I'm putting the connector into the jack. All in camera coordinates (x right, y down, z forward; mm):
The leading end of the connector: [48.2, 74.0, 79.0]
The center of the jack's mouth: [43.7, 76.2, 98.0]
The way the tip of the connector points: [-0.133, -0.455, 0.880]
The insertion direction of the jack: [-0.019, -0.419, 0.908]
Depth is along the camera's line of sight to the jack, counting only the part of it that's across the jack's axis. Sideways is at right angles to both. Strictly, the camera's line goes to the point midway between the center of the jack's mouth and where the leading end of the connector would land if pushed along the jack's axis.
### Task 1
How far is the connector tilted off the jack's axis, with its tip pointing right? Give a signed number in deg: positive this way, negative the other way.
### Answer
-5.0
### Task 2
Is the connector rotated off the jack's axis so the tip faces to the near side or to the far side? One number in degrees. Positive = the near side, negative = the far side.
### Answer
5.0
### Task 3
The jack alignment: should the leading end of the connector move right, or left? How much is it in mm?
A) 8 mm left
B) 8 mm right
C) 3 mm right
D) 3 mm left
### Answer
A
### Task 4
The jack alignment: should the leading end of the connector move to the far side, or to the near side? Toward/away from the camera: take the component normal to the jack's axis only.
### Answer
Far side
